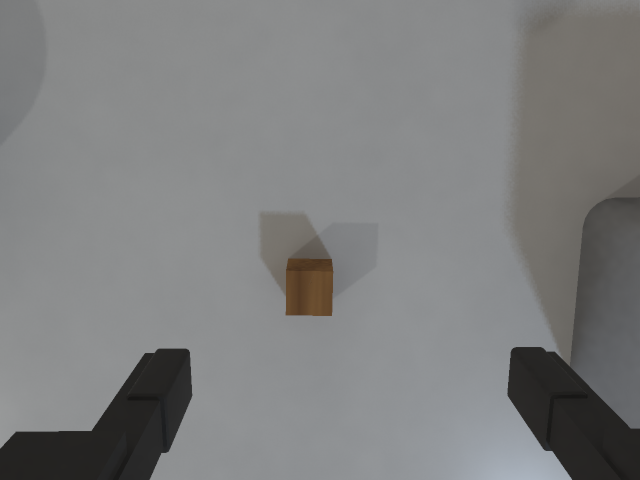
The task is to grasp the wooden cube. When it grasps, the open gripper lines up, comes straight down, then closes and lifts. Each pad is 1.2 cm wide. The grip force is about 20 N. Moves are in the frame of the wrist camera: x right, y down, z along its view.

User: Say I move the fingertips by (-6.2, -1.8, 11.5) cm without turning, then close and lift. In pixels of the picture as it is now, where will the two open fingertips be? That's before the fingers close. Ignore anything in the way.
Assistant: (115, 280) and (299, 280)

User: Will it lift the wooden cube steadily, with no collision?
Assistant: No
